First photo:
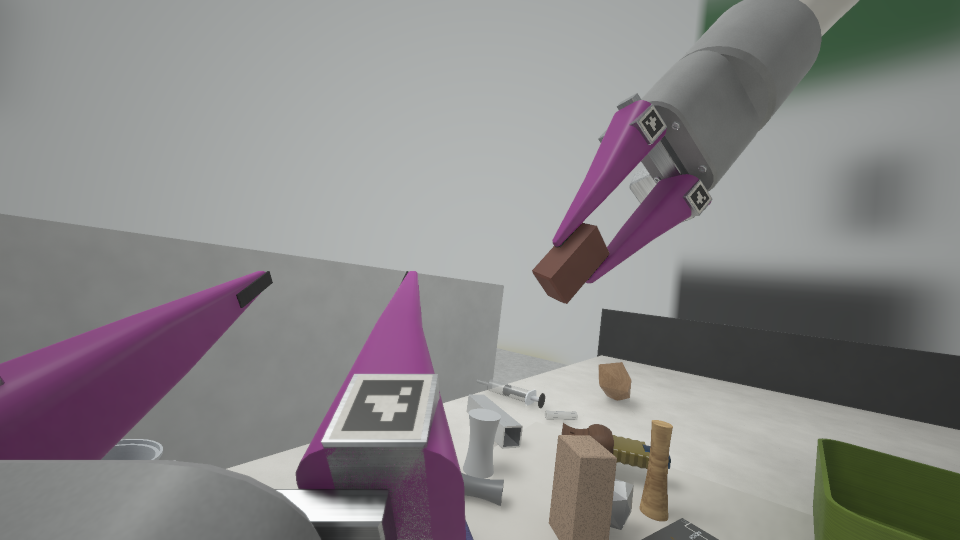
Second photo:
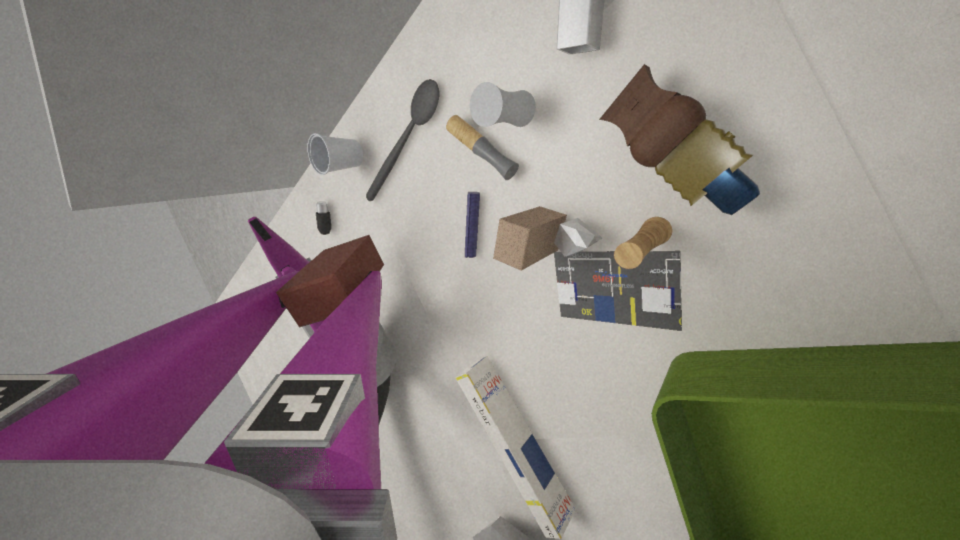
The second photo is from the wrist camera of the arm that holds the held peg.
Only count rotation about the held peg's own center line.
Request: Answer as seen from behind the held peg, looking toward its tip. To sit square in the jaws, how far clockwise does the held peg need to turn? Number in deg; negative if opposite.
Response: 19

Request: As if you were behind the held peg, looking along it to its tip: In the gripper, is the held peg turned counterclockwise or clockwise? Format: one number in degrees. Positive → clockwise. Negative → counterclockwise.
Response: -19

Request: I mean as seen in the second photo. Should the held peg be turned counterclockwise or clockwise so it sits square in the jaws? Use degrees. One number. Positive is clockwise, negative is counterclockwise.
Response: 19
